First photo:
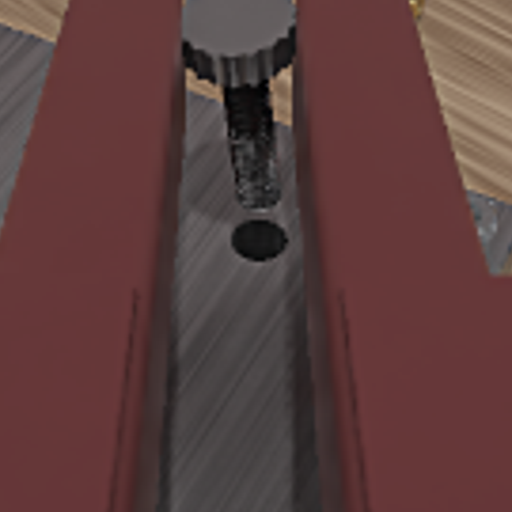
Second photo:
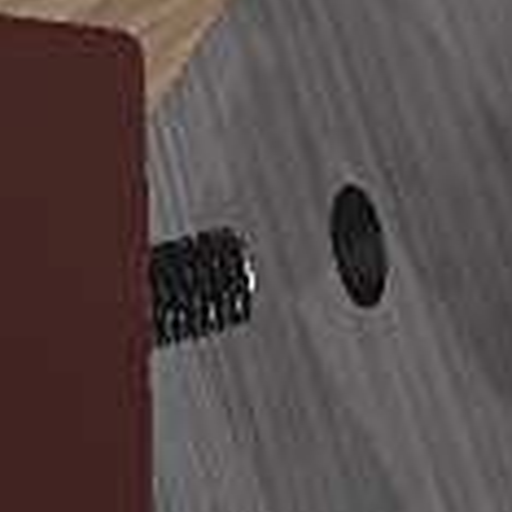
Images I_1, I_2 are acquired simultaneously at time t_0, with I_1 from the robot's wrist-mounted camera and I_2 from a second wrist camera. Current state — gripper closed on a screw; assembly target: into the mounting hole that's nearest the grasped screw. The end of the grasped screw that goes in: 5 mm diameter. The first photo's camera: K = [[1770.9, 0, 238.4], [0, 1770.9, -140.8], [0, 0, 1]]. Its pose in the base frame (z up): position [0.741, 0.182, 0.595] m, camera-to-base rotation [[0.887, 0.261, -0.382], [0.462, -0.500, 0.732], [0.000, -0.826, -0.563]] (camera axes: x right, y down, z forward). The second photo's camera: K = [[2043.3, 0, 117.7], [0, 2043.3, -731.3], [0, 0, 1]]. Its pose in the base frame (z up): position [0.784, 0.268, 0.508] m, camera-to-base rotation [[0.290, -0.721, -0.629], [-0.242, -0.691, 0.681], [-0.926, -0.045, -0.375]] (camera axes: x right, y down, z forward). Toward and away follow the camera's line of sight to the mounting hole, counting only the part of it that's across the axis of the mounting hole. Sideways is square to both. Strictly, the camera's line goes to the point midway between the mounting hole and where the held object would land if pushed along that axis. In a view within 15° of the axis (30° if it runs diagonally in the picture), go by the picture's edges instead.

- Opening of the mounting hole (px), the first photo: [259, 240]
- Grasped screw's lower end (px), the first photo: [259, 196]
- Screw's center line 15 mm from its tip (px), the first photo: [246, 92]
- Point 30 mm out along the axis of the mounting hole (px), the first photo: [261, 27]
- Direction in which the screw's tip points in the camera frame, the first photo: [0.10, 0.81, 0.57]
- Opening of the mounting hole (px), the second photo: [358, 245]
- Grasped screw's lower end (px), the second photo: [239, 275]
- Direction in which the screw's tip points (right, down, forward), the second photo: [0.93, -0.05, 0.36]
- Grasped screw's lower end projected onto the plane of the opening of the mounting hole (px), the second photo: [364, 255]
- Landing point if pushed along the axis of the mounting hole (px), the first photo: [259, 245]

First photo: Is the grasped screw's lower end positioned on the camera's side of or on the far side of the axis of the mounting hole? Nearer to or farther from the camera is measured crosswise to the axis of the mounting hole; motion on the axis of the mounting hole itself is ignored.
Camera's side

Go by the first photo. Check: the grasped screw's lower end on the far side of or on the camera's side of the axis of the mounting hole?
Camera's side

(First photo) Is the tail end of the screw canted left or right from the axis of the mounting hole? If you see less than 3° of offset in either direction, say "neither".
Left

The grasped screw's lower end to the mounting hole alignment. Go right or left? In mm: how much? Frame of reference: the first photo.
0 mm

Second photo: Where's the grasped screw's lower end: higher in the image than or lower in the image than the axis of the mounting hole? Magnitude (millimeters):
1 mm lower

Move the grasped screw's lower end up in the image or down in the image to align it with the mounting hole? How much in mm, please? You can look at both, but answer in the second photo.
1 mm up
